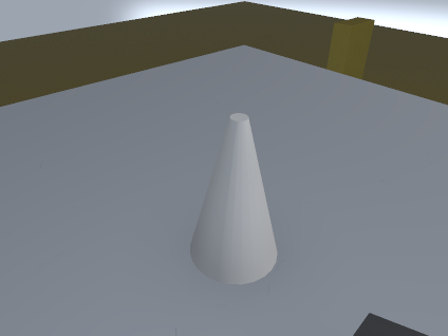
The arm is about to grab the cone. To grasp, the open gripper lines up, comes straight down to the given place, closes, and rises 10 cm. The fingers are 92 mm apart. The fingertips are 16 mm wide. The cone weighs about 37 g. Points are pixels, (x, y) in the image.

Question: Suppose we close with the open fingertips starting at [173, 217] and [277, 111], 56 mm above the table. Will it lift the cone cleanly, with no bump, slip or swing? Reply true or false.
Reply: true
